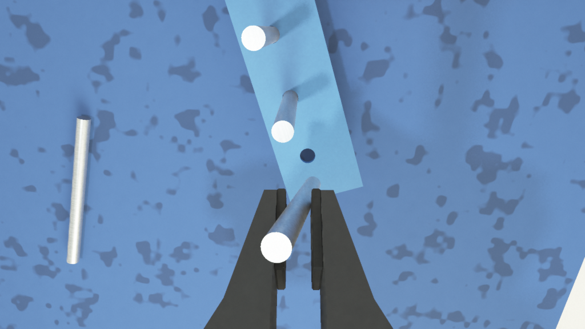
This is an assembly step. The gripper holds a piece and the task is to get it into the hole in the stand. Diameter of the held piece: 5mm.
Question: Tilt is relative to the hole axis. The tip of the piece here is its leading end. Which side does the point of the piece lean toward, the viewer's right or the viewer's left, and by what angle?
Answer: The viewer's right, 6°

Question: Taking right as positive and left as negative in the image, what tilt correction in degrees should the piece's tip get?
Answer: -6°

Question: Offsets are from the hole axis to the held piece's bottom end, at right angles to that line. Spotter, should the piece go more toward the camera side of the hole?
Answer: Yes

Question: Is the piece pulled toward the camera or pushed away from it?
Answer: pushed

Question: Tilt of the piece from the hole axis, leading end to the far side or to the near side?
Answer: far side

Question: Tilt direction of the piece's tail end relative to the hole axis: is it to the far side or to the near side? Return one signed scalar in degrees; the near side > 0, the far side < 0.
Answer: 12
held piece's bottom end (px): (312, 184)
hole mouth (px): (307, 155)
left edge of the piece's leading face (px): (304, 184)
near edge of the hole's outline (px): (307, 148)
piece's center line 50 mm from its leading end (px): (289, 223)
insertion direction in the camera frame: [0.03, -0.32, 0.95]
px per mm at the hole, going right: 2.9
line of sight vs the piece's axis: 10 deg
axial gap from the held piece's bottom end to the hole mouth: 1.4 cm
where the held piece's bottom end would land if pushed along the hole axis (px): (312, 169)
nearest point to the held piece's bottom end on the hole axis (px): (307, 169)
